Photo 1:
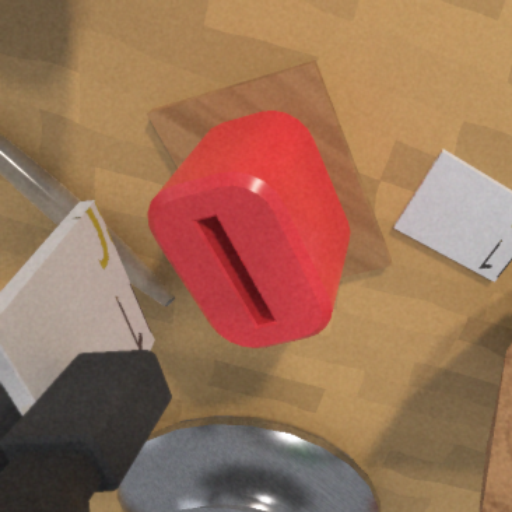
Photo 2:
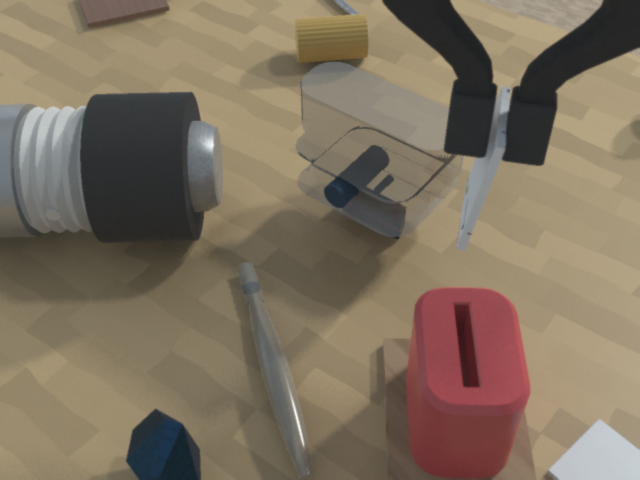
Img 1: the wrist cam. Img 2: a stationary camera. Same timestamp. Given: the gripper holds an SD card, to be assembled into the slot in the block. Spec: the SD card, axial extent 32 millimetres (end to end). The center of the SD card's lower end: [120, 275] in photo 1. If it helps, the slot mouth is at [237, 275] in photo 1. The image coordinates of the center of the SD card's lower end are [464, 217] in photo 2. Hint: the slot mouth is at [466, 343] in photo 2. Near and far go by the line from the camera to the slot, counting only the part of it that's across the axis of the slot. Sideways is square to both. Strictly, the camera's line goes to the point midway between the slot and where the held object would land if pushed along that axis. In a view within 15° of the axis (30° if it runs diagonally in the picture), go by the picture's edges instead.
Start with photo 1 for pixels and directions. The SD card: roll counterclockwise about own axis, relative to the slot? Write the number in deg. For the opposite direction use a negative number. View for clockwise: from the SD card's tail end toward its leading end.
-12
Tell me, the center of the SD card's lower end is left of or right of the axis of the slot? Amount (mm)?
left, 16.1 mm
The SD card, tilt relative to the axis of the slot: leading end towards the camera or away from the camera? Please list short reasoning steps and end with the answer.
Leading end at [120, 275]
20 mm back along its center line: [73, 354]
If it were straight, that would be at [54, 363]
The difference has a component of 14.6 px towards the camera
At about 5.44 px/mm, that's 14.6 / 5.44 = 2.7 mm
Its tail end leans asin(2.7 / 20) = 8° that way, so its leading end points away from the camera
Answer: away
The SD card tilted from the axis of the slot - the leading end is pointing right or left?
left
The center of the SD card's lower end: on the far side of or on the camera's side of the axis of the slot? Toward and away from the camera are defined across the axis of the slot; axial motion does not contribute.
camera's side
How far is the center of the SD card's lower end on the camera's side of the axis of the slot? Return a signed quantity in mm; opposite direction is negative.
10.0
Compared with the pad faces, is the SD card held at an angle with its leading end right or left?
left
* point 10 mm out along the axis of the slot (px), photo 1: [223, 304]
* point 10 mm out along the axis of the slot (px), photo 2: [471, 319]
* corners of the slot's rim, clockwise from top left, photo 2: [453, 303], [469, 303], [480, 386], [463, 386]
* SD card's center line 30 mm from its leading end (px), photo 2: [500, 122]
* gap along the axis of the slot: 27.3 mm
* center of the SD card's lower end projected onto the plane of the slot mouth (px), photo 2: [453, 286]
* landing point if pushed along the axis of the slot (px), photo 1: [181, 194]
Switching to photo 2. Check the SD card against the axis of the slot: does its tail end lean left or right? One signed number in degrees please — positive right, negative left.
8
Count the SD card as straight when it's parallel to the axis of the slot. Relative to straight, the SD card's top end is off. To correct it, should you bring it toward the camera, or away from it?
toward
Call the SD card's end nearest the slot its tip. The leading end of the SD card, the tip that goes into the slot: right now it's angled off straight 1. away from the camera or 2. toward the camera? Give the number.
2
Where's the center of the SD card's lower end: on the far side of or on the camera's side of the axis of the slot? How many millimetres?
far side, 17.9 mm
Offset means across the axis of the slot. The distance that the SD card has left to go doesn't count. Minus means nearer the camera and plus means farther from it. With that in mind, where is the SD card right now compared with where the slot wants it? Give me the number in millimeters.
+17.9 mm
